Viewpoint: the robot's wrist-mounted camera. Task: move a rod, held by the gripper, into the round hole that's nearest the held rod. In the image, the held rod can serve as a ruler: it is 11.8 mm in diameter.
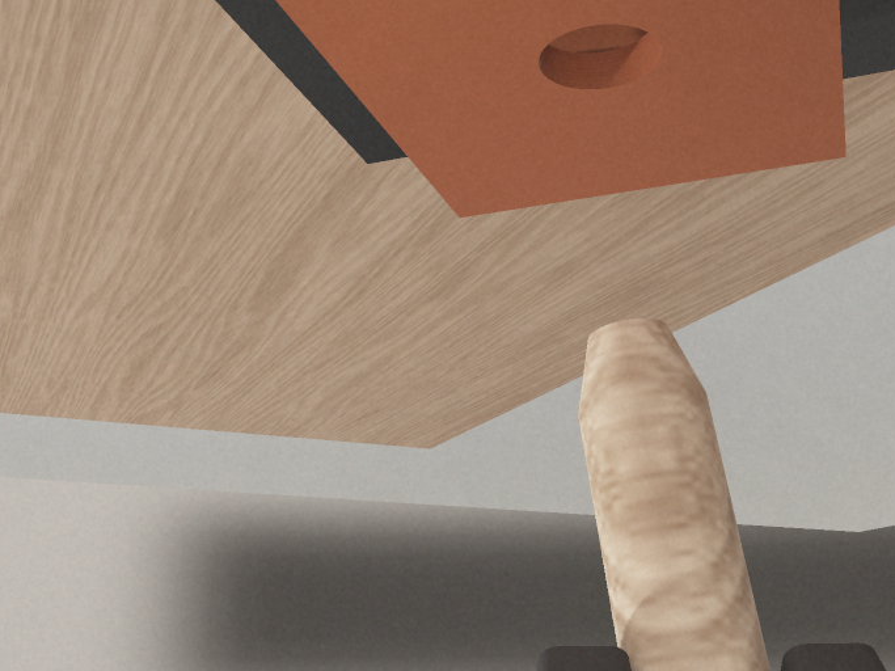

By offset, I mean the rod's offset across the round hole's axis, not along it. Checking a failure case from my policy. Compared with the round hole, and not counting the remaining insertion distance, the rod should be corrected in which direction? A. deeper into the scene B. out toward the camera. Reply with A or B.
B
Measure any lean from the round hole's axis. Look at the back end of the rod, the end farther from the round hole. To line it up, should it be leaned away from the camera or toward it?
Away
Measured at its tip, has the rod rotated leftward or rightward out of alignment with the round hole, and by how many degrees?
Leftward, 5°
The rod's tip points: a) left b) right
a
